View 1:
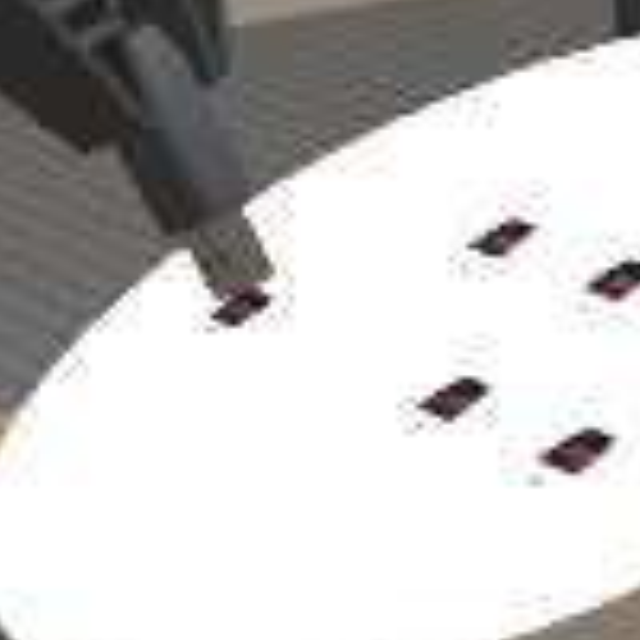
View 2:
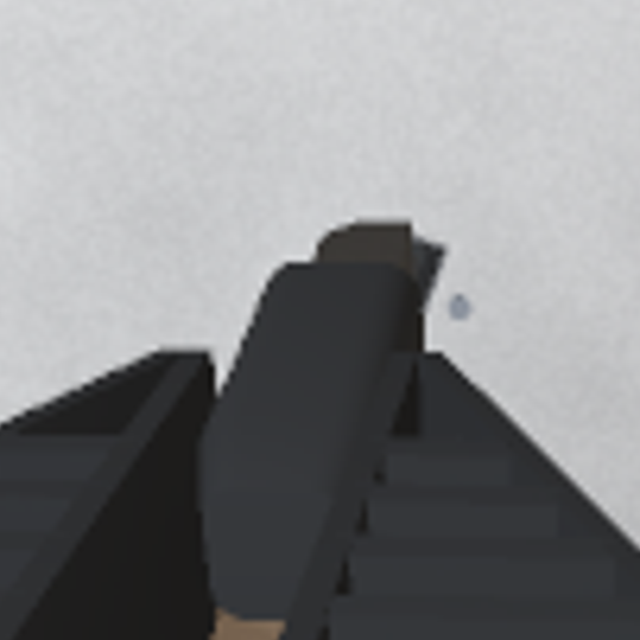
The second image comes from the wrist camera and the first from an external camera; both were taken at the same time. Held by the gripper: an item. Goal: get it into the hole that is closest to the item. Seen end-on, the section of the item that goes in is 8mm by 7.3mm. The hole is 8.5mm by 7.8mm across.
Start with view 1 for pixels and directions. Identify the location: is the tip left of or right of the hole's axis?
right

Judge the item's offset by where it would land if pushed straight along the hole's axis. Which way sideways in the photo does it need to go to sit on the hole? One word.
left

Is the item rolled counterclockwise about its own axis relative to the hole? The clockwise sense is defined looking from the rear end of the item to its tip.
yes

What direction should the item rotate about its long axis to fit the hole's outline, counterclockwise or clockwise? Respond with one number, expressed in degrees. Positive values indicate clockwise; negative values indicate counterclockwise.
22

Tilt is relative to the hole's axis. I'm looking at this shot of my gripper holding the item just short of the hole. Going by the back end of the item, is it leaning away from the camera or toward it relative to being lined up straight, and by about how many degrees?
Away from the camera, 16°

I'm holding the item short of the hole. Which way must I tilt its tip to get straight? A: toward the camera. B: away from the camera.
B
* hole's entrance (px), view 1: (242, 307)
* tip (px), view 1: (249, 286)
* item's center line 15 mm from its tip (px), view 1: (199, 195)
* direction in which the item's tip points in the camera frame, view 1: [0.49, 0.87, 0.11]
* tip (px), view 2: (369, 265)
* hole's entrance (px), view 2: (383, 281)
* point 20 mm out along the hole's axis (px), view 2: (389, 345)
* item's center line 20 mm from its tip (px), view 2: (330, 390)
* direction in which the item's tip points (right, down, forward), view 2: [0.02, -0.50, 0.87]
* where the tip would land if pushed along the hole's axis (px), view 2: (369, 257)
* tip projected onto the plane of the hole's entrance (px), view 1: (257, 302)

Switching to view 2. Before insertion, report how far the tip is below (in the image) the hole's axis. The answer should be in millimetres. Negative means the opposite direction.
-2.0
